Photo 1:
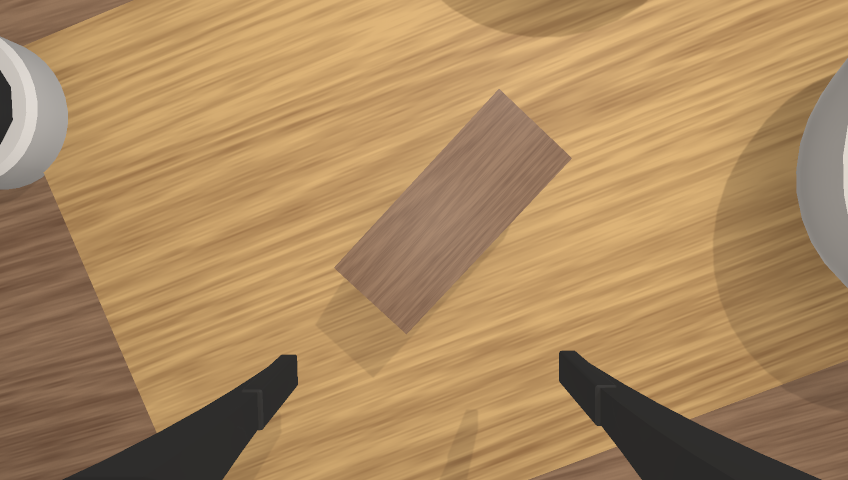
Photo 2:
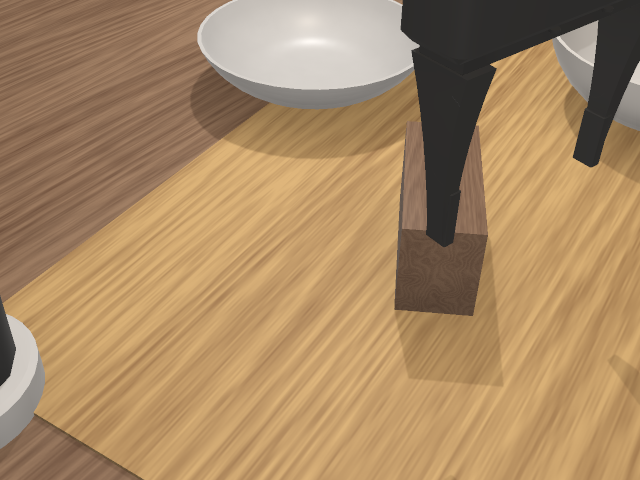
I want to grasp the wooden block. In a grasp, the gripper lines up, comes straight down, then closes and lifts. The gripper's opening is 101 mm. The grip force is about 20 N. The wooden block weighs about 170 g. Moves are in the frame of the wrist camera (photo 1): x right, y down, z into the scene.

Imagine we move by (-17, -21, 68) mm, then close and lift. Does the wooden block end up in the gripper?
No.

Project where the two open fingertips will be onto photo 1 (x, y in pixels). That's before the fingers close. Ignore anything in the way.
(310, 290) and (485, 287)
